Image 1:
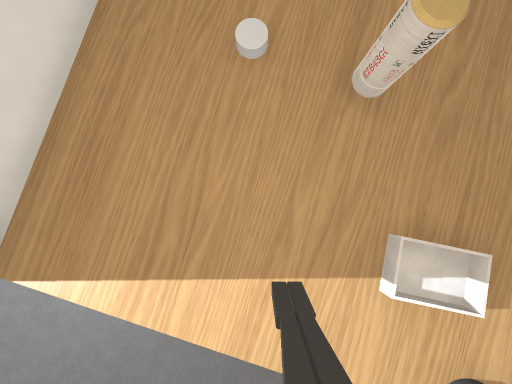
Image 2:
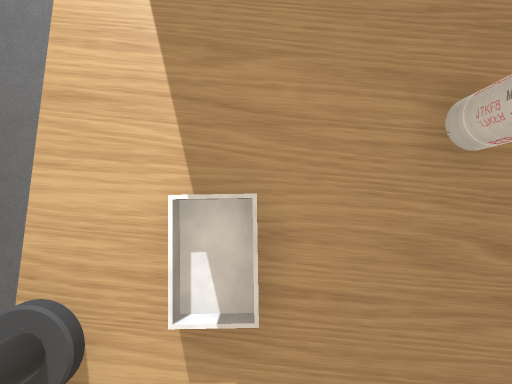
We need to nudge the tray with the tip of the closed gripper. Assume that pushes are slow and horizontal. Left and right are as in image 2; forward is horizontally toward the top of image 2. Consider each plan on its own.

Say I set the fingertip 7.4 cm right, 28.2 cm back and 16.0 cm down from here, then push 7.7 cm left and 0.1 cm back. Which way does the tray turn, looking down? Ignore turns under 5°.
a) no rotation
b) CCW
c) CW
c

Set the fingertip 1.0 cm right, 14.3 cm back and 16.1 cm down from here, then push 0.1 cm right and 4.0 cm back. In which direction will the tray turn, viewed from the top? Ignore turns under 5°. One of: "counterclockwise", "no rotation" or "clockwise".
no rotation

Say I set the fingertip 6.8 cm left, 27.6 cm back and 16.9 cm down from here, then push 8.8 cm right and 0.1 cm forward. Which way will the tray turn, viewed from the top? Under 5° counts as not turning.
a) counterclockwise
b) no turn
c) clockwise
a

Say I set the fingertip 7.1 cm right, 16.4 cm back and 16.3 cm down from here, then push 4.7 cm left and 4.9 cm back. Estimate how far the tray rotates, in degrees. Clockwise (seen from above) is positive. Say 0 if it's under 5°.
-12

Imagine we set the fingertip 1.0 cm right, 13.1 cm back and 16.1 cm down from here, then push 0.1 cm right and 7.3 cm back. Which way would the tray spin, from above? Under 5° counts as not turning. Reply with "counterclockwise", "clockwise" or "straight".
straight

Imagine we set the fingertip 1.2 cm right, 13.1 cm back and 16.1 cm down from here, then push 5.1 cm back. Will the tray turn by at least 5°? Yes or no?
No
